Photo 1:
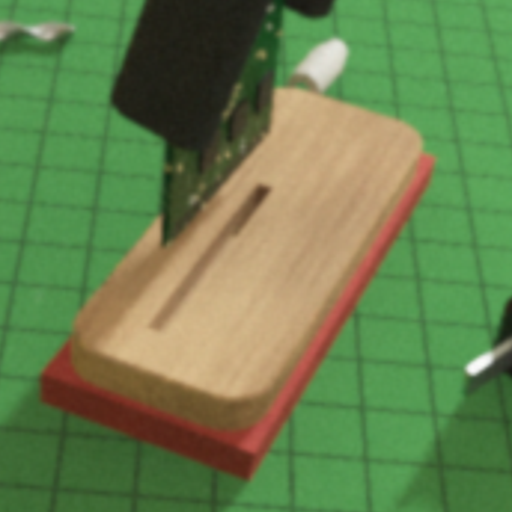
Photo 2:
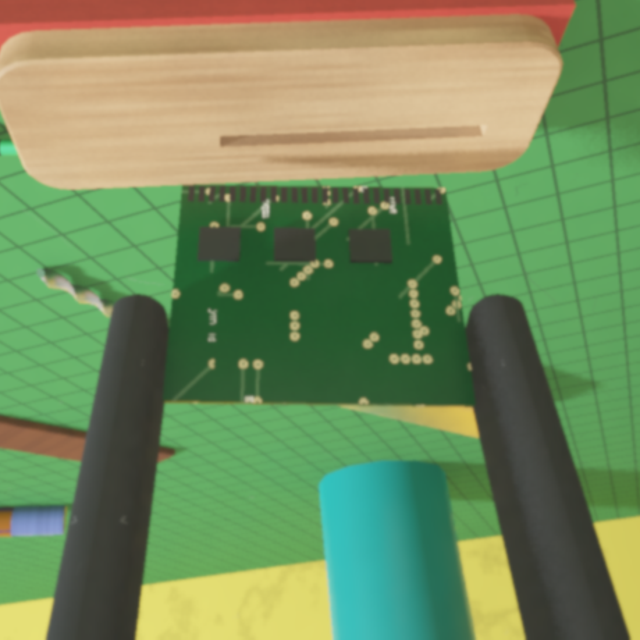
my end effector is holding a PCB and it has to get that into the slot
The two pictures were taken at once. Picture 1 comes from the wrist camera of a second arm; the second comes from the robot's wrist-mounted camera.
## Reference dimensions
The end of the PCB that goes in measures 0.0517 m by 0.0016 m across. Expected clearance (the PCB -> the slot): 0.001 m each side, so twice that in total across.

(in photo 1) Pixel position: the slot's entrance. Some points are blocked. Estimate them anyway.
[214, 253]
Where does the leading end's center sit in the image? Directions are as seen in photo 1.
[218, 186]
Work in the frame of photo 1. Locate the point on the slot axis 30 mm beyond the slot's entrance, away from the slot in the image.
[230, 125]
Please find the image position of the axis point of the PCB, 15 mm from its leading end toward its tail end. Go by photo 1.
[224, 119]
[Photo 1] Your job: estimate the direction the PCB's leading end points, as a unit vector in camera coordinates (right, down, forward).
[-0.08, 0.82, 0.57]
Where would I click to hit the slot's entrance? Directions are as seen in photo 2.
[353, 136]
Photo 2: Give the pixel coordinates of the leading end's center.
[313, 187]
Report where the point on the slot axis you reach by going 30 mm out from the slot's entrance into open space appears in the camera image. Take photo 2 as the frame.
[374, 268]
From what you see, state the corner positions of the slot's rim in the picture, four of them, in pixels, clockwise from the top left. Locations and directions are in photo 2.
[219, 136], [487, 125], [483, 136], [220, 147]
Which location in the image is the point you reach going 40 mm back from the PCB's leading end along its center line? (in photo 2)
[318, 392]
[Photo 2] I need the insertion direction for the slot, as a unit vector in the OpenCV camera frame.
[-0.06, -0.78, 0.62]
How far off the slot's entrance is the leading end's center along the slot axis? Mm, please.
9.4 mm
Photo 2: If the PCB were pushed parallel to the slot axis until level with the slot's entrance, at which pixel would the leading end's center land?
[309, 149]
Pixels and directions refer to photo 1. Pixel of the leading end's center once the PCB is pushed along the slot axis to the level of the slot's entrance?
[214, 224]
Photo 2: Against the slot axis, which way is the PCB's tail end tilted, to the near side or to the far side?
far side
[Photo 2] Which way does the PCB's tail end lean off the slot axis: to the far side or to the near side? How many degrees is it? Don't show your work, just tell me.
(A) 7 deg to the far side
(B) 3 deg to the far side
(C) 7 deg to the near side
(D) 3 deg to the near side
B
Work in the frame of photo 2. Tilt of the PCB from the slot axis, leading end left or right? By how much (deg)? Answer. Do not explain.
right, 4 deg
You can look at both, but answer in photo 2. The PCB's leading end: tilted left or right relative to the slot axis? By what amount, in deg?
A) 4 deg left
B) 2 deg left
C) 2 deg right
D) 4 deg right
D
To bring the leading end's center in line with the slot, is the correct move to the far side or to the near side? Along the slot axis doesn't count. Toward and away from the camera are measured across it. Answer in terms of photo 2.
near side
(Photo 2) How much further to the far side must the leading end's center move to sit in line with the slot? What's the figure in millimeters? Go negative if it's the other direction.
-2.5
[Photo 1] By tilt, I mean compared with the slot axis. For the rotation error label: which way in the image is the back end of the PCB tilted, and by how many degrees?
Left, 2°
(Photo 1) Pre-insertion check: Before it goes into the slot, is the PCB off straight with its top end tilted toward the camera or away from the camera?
Its top end is tilted 5° away from the camera.
